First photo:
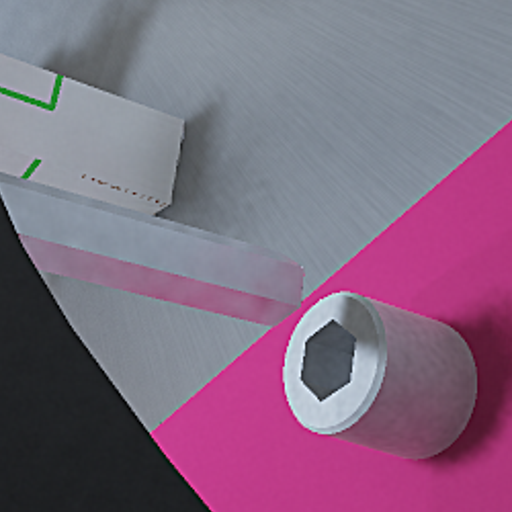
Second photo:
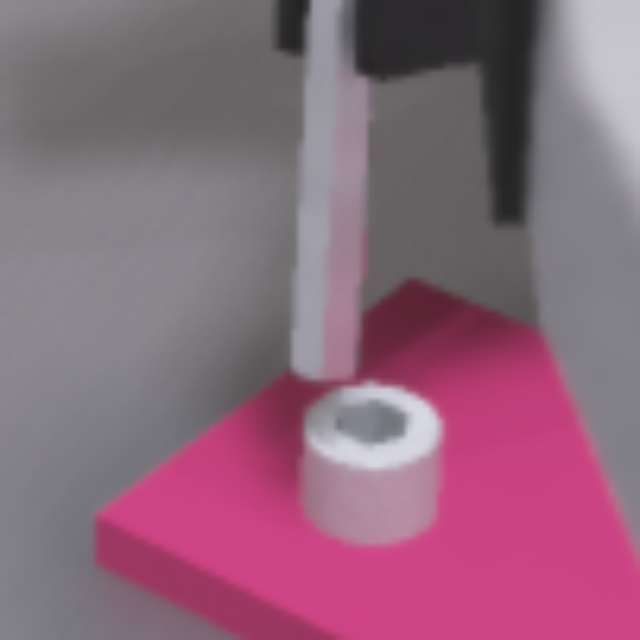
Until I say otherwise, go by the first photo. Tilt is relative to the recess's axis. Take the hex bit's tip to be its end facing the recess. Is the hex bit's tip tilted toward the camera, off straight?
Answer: No.
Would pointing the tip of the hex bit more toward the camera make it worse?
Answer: No
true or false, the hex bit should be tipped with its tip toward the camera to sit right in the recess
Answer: true
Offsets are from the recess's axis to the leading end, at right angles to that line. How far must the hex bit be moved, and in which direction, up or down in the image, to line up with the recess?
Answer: 4.4 mm down
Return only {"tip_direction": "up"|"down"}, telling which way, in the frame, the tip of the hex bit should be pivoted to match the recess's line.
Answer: {"tip_direction": "down"}
